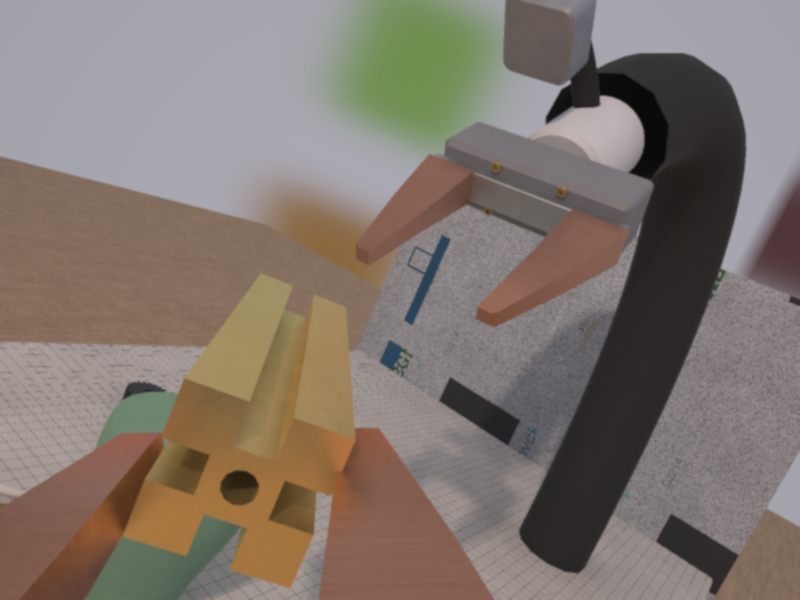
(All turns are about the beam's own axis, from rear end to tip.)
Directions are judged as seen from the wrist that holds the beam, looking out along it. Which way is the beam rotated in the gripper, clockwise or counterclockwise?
clockwise
